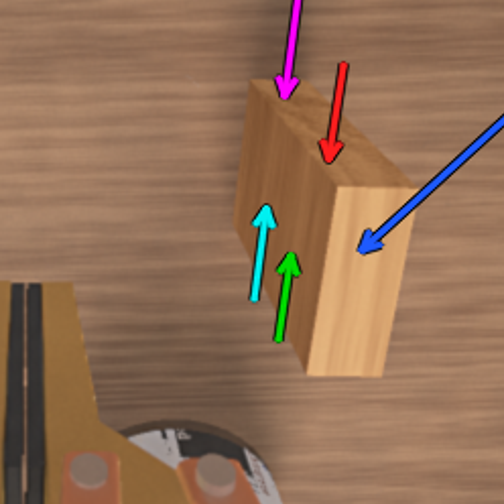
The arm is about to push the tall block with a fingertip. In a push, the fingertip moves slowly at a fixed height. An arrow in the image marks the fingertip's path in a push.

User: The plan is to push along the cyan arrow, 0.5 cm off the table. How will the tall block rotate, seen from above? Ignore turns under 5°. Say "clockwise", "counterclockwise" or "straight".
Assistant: straight

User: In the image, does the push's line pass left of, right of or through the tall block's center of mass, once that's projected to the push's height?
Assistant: Through it

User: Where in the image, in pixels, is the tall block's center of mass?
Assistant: (307, 209)

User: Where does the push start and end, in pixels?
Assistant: From (254, 299) to (266, 208)
